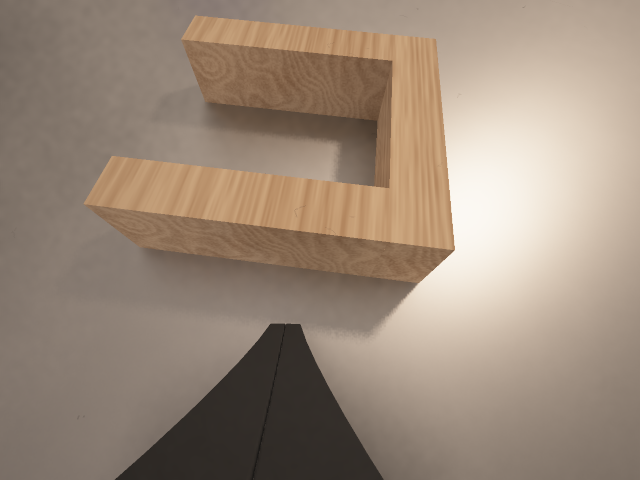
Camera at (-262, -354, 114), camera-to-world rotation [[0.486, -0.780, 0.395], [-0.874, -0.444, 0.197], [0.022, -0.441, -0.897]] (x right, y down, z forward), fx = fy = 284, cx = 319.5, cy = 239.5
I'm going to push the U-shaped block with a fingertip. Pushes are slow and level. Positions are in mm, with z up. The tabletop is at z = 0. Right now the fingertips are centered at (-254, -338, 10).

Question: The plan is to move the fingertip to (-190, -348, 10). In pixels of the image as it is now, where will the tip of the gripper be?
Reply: (383, 208)

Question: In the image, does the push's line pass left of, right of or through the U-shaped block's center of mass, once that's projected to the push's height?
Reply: Right of it

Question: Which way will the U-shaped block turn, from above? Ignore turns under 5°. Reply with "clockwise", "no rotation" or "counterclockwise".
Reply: counterclockwise
